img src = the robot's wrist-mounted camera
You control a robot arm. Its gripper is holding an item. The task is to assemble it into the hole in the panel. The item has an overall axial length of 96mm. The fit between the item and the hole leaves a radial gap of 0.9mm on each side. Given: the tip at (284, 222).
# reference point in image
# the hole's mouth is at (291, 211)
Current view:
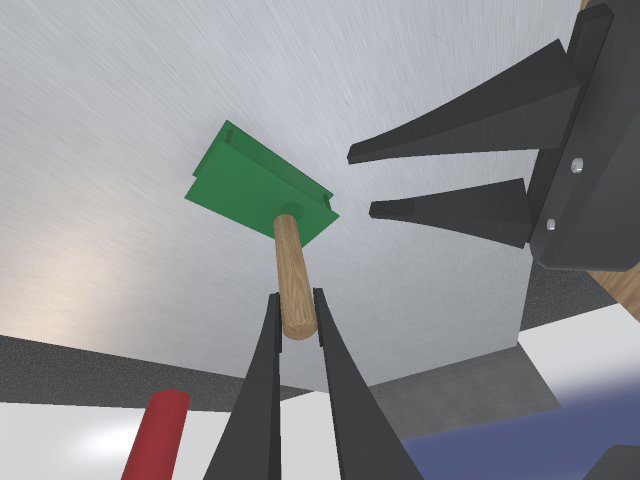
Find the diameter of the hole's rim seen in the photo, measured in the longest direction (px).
25 px
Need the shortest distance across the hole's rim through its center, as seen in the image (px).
18 px
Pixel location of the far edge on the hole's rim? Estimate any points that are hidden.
(292, 220)
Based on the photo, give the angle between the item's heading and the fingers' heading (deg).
4 degrees
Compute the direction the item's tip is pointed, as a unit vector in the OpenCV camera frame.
[-0.19, -0.60, 0.77]
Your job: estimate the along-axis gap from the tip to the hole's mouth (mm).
5.0 mm
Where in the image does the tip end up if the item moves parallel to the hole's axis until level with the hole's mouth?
(284, 218)
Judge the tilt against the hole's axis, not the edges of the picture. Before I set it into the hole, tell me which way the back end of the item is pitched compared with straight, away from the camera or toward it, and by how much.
Toward the camera by 10°
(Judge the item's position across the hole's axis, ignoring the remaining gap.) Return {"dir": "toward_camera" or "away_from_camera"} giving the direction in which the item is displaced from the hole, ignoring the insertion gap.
{"dir": "away_from_camera"}
